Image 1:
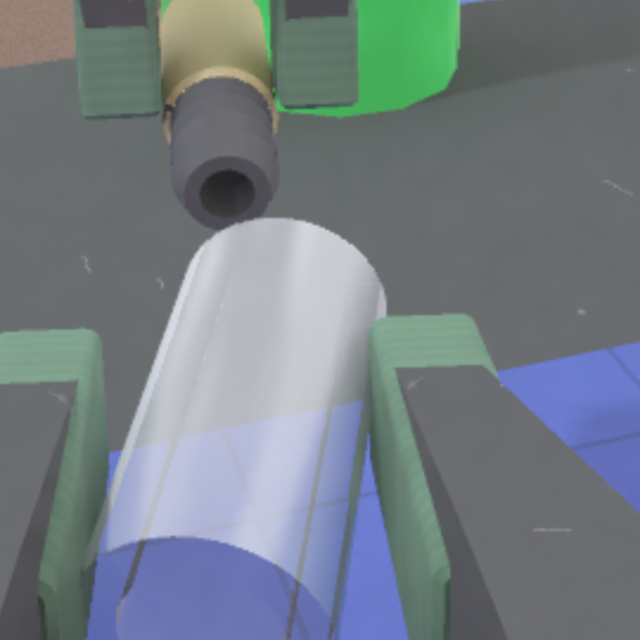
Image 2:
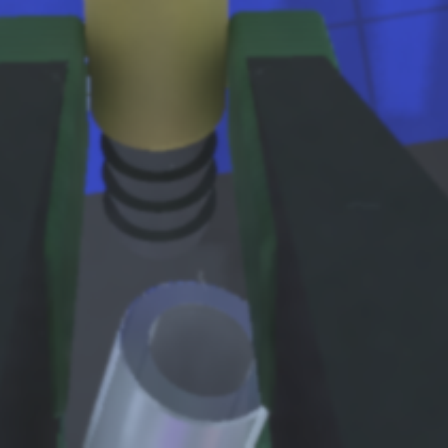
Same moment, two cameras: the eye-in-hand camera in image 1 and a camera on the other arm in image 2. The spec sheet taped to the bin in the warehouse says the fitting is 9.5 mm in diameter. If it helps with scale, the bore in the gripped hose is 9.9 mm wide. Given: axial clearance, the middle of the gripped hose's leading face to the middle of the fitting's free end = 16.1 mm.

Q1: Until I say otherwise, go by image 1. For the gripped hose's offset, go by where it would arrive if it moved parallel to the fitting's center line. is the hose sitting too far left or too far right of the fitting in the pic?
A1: too far right
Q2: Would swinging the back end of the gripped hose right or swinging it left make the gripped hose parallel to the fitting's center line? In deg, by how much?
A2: right, 13 degrees
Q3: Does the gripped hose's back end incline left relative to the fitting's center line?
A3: yes
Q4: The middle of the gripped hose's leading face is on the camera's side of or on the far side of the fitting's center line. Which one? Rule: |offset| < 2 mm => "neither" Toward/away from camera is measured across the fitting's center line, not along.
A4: neither
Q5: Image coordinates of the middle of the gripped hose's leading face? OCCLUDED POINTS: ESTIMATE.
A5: (284, 301)
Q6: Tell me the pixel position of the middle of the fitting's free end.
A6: (227, 194)
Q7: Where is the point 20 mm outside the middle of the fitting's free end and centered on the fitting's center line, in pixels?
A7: (240, 334)
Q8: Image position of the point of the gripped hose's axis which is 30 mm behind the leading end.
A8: (207, 610)
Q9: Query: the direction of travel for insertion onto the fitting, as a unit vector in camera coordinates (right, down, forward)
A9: [-0.06, -0.49, 0.87]
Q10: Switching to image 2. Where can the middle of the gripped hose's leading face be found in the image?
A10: (201, 348)
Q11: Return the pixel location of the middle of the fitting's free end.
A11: (160, 224)
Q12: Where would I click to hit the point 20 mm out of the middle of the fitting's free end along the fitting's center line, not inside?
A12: (163, 378)
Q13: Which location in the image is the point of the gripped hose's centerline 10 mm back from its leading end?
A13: (177, 415)
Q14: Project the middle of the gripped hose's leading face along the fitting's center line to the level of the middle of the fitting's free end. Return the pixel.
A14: (202, 222)
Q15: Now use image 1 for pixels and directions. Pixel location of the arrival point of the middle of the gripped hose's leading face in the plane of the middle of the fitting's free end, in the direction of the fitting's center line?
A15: (269, 192)
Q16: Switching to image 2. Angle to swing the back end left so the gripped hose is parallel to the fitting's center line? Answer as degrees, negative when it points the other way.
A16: -13
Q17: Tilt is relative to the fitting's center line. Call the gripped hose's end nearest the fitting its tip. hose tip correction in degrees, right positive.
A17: -13
